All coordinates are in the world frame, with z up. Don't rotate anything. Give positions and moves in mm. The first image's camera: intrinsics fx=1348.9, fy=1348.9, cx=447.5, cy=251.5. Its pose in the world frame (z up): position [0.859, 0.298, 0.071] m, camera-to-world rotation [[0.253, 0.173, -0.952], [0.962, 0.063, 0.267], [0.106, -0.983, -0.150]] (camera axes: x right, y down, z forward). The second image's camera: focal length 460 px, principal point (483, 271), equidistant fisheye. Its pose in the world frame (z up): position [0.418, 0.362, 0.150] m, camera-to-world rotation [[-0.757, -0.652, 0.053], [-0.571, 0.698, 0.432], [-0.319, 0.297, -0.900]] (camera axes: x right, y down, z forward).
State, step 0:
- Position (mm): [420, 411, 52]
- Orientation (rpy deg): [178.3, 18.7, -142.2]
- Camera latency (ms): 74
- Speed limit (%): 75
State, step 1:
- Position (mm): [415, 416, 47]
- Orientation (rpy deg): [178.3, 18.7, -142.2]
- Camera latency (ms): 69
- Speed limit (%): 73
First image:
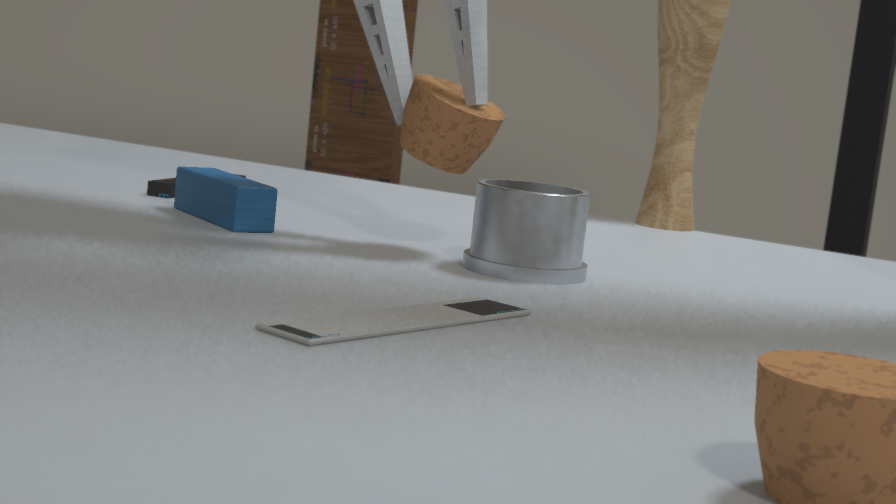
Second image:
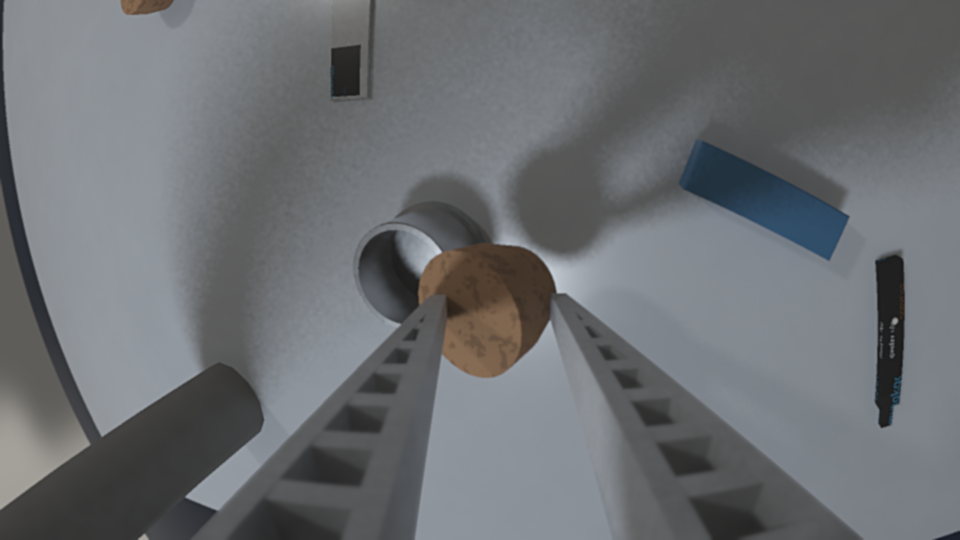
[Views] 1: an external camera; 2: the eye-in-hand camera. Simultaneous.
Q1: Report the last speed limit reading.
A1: 73%
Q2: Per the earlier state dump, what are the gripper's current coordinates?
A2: [415, 416, 47]
